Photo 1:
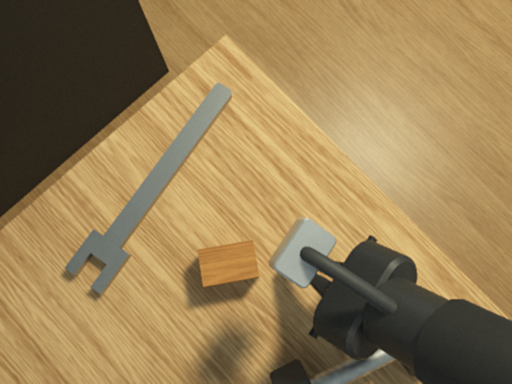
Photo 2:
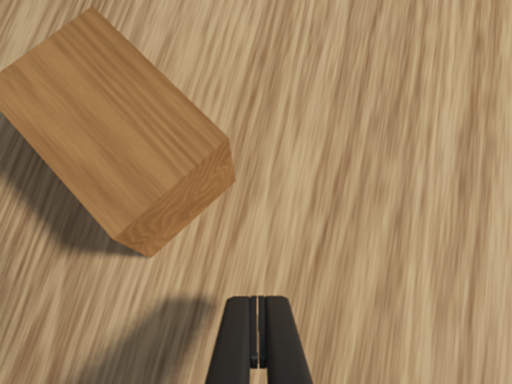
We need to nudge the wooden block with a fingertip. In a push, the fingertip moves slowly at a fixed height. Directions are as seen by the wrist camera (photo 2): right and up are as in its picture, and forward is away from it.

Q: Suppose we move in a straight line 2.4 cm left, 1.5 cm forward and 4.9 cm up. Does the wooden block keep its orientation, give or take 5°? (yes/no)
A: no
